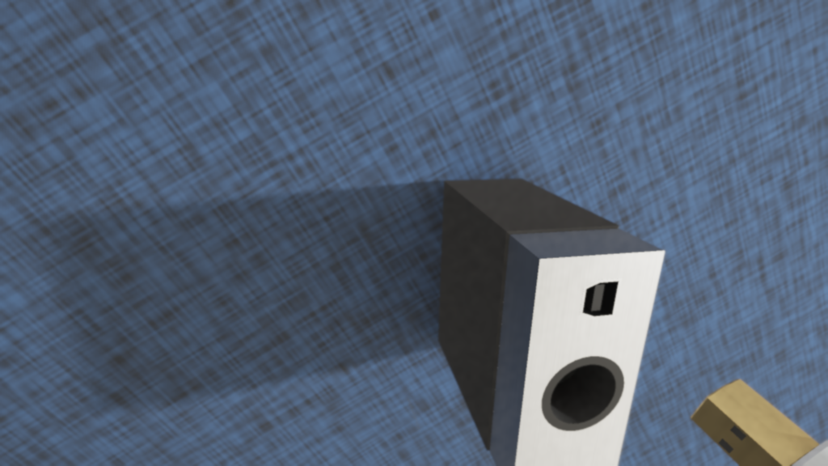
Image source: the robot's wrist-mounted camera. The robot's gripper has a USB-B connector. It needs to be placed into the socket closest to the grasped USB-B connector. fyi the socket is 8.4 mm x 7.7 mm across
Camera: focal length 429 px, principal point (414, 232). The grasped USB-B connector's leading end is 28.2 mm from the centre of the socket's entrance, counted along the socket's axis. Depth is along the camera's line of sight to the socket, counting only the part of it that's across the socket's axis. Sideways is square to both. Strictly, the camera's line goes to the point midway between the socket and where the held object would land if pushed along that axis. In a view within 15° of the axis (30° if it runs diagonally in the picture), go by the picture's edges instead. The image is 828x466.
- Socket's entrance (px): (600, 299)
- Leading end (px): (712, 400)
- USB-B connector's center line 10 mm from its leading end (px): (775, 457)
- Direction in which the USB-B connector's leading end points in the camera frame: [-0.42, -0.55, 0.73]
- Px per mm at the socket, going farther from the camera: 3.6
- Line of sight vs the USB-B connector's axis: 80°
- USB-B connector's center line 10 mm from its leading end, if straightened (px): (771, 448)
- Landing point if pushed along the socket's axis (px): (606, 313)
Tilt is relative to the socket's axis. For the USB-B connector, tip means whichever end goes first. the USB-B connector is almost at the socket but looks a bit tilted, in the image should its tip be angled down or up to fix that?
its tip should be angled down.
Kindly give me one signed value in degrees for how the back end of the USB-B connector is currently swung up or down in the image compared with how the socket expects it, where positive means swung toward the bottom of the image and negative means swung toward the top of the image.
+4°
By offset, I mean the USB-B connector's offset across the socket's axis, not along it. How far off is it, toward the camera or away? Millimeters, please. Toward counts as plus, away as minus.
-3.9 mm
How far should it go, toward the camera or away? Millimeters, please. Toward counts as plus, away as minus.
+3.9 mm
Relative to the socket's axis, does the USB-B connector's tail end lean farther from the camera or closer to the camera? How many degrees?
21° farther
